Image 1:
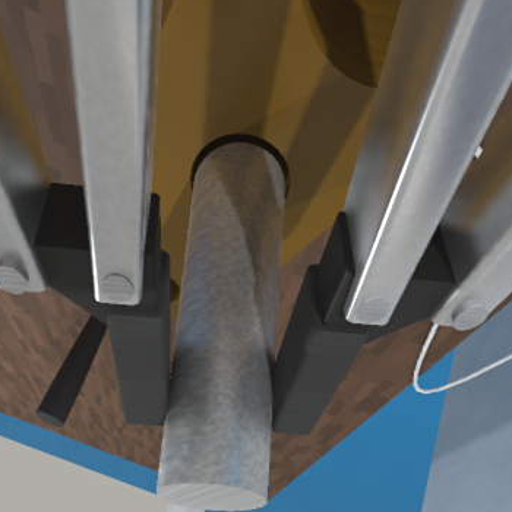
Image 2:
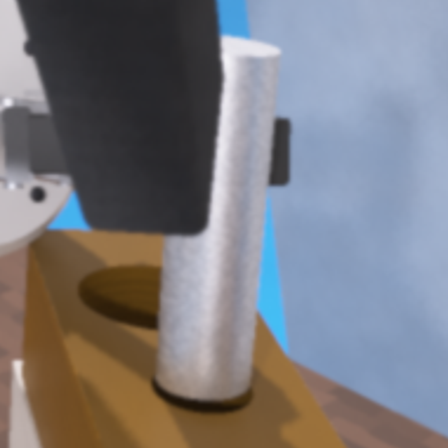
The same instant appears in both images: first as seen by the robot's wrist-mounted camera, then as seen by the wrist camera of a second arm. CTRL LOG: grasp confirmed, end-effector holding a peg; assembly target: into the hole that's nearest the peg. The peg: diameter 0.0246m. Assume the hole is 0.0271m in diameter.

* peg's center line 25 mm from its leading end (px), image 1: [232, 268]
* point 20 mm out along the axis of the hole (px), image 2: [211, 320]
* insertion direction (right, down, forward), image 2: [-0.20, 0.85, 0.49]
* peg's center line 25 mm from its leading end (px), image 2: [209, 291]
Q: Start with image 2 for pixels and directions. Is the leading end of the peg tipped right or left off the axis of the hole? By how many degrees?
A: right, 3°
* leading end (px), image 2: [203, 380]
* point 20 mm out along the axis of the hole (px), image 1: [232, 250]
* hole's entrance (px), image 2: [202, 388]
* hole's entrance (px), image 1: [239, 184]
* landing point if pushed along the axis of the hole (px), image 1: [239, 183]
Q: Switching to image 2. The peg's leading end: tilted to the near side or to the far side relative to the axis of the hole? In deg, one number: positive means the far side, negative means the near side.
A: -4
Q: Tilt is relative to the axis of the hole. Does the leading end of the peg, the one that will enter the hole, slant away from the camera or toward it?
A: toward
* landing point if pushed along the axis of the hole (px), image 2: [202, 387]
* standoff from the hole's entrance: 2.3 mm
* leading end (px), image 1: [239, 191]
